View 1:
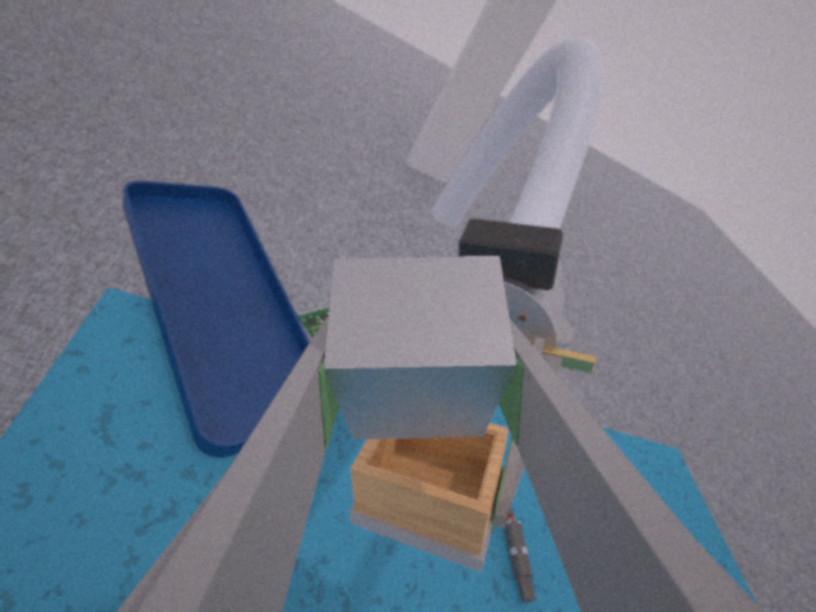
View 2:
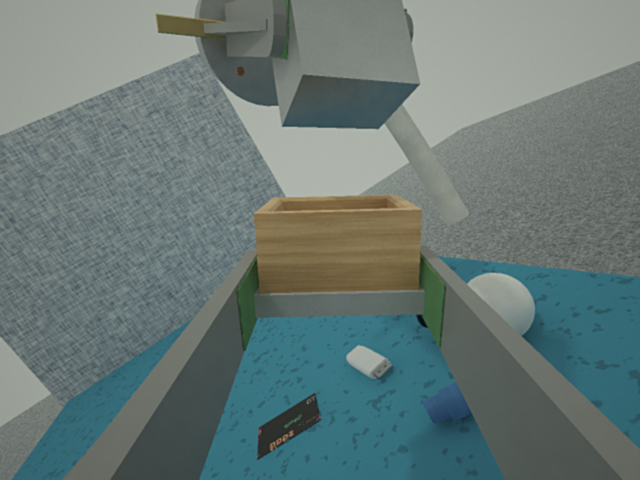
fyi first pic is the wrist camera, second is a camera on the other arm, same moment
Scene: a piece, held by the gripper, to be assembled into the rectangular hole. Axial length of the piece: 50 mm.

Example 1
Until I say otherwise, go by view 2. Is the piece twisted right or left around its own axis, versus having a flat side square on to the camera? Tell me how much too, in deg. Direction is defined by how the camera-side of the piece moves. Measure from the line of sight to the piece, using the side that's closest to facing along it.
28° right
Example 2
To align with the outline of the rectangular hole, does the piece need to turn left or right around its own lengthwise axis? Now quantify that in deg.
22° left
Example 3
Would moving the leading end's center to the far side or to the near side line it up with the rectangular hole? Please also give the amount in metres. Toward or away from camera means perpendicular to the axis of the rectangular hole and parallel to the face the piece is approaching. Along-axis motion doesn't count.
0.0068 m to the near side
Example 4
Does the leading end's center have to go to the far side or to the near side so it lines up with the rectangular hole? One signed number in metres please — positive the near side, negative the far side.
0.0068
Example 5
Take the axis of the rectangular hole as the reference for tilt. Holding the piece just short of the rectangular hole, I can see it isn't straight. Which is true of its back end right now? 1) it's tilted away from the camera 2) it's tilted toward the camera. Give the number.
1
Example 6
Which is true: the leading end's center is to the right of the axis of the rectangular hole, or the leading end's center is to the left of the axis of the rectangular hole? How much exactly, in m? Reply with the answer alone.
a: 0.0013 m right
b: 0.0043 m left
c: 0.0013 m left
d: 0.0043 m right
d
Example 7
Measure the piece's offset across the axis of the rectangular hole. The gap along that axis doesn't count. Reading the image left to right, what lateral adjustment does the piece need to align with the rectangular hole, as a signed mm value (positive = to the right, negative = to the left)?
-4.3 mm
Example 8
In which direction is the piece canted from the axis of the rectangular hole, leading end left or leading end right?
right
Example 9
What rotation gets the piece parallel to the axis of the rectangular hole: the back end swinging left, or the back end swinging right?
right
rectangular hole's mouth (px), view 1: (433, 447)
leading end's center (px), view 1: (417, 393)
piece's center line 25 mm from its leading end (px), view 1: (417, 358)
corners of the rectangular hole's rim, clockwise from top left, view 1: (397, 406), (495, 433), (477, 498), (367, 462)
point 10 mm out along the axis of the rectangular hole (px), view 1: (434, 428)
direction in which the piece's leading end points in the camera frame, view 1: [0.00, 0.53, 0.85]
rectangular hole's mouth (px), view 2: (335, 202)
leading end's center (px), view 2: (347, 106)
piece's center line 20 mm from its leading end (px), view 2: (337, 53)
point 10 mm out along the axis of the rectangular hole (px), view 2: (335, 172)
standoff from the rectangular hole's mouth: 0.0311 m
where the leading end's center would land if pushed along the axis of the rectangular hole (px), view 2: (348, 199)
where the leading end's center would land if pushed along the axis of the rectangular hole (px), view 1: (415, 457)
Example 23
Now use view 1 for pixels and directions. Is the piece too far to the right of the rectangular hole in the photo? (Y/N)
N
